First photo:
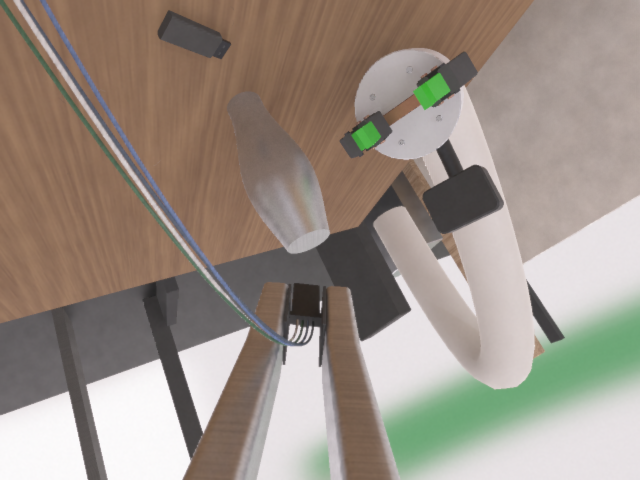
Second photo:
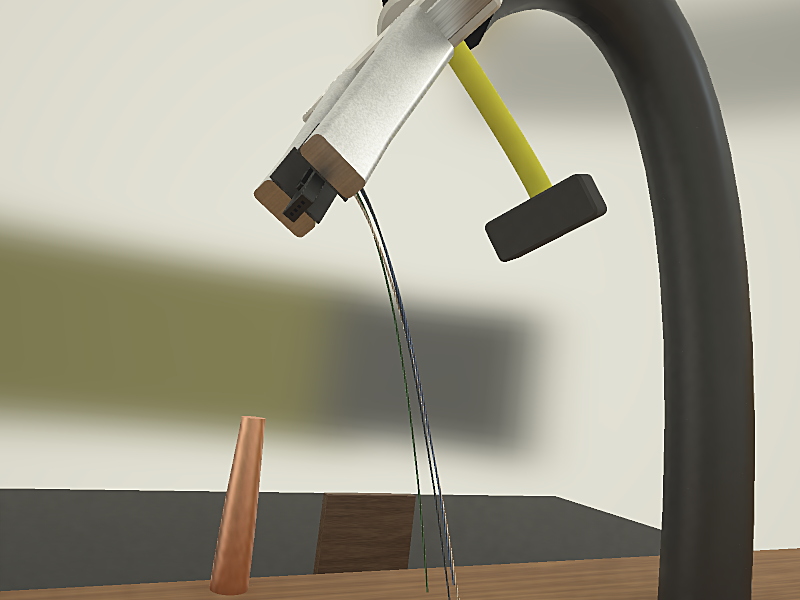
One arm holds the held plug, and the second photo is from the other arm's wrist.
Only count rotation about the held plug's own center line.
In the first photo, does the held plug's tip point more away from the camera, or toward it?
Away

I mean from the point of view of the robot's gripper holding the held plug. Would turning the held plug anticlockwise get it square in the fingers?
Yes
